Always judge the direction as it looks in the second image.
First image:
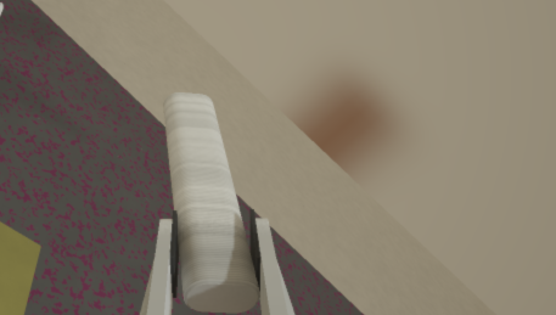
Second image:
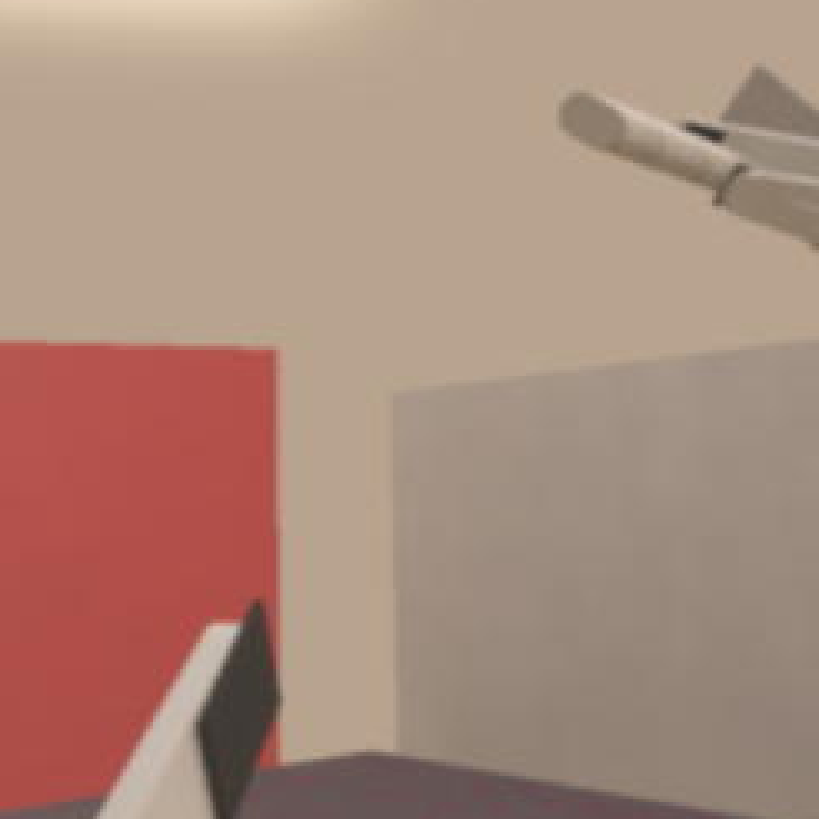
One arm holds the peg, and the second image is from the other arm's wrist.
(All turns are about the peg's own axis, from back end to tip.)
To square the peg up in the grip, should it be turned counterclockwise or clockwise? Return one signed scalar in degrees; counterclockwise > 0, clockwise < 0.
-10.6
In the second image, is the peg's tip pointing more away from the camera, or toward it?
Toward
